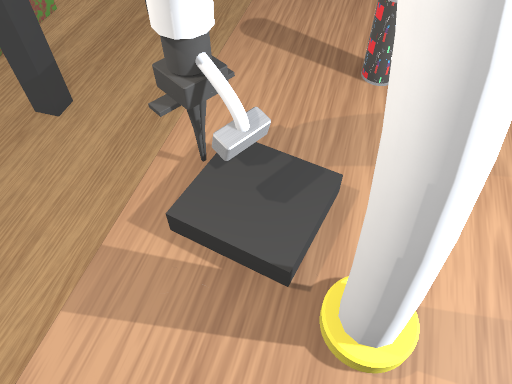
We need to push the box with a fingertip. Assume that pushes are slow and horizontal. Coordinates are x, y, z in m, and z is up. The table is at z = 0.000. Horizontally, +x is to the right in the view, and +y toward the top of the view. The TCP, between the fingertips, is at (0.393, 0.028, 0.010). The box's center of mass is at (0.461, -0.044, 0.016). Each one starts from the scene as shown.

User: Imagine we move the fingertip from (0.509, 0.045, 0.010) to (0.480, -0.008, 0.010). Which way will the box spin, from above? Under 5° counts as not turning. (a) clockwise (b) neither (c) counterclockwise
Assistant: b

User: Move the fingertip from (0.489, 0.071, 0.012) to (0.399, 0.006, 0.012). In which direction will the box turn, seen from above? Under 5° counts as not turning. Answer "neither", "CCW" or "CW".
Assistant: CCW

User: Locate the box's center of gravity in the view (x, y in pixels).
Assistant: (257, 202)

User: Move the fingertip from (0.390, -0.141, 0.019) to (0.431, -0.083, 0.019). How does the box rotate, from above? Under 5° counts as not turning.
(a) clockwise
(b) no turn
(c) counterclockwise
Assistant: b

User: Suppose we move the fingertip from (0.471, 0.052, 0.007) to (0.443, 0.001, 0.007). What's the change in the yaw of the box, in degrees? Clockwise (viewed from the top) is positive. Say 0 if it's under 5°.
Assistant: -14

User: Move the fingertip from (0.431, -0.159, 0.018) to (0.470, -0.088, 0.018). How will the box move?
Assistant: It slides, and turns counterclockwise by about 10° (seen from above).

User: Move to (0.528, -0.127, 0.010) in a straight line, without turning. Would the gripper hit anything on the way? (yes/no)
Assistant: yes

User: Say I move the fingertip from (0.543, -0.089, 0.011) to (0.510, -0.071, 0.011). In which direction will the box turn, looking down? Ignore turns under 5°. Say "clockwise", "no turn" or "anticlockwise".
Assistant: no turn

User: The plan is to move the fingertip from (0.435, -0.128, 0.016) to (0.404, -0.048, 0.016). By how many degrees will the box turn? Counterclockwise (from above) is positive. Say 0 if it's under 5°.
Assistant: -26

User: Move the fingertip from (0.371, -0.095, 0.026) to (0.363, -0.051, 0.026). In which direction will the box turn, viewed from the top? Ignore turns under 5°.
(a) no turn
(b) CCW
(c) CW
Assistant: c

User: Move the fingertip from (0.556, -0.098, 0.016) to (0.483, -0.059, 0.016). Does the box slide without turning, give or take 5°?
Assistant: Yes

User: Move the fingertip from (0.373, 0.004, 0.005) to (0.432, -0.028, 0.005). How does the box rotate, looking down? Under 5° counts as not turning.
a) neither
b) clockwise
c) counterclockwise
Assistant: a

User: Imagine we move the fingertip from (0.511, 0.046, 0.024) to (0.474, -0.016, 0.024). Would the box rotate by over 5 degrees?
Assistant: No
